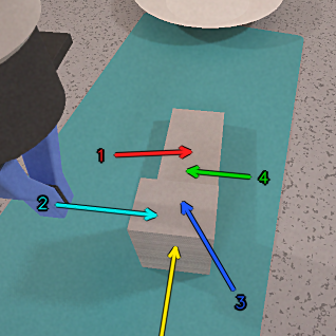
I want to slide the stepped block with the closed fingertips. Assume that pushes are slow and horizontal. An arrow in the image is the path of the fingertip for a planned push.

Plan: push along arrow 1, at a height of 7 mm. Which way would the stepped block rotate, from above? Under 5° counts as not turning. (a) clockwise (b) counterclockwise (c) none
a
